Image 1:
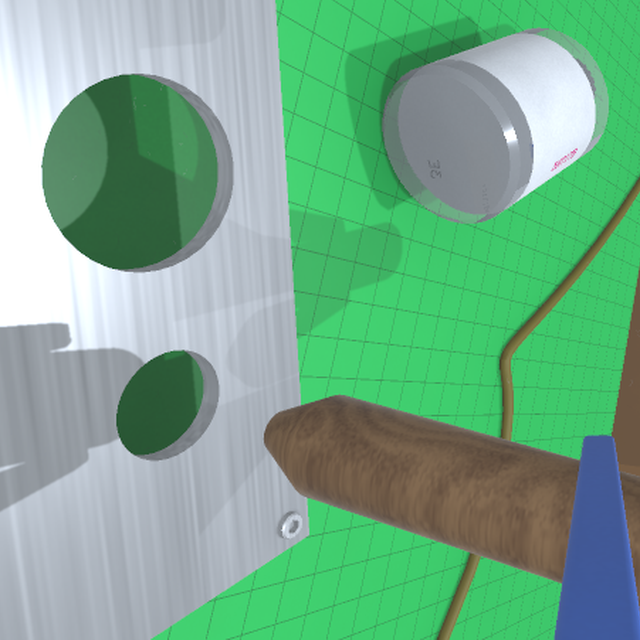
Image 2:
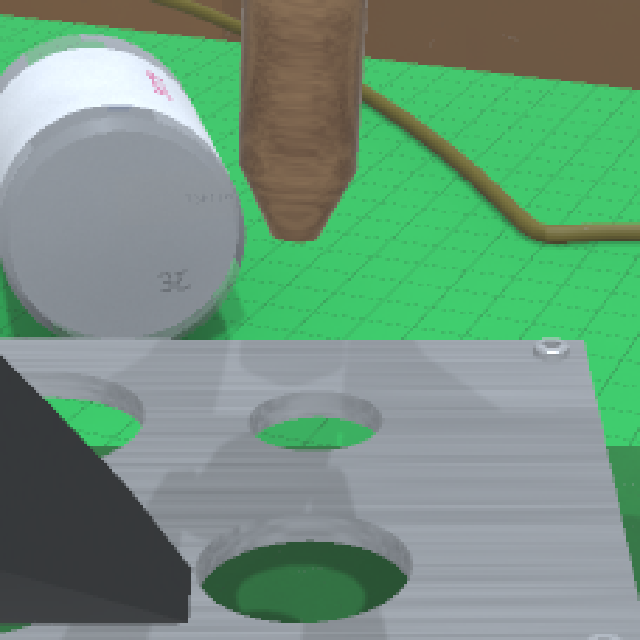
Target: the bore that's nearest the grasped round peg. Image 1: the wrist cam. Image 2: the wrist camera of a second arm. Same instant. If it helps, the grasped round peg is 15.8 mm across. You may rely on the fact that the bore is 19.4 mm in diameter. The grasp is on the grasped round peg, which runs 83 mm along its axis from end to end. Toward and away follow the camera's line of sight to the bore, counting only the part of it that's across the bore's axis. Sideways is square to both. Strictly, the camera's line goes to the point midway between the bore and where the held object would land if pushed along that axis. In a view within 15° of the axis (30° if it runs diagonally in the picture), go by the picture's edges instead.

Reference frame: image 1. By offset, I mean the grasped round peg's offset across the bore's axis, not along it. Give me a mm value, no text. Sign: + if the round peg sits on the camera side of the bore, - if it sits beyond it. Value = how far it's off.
2.2
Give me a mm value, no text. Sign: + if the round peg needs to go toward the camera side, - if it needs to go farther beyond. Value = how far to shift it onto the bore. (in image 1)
-2.2
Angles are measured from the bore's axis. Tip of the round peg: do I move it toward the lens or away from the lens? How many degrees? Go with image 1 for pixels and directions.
Away from the lens, 6°
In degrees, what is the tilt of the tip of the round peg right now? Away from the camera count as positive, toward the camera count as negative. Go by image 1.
-6°
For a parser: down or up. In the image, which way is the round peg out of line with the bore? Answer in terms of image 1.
up
